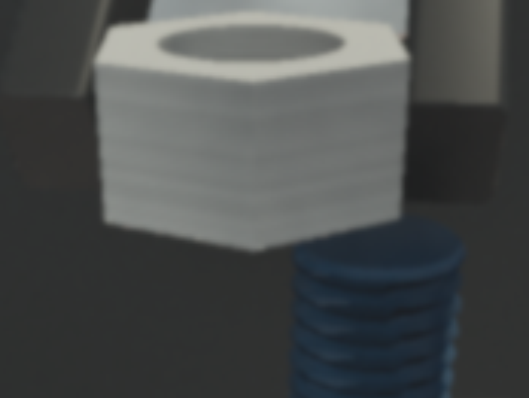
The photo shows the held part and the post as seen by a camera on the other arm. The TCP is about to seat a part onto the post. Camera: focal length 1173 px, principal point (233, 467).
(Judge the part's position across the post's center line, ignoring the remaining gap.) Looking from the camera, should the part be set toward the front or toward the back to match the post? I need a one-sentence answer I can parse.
It should be set toward the front.
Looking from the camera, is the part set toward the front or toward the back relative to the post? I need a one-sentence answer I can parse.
It is set toward the back.
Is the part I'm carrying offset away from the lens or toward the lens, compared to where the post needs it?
It's offset away from the lens.
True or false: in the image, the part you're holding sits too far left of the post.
True
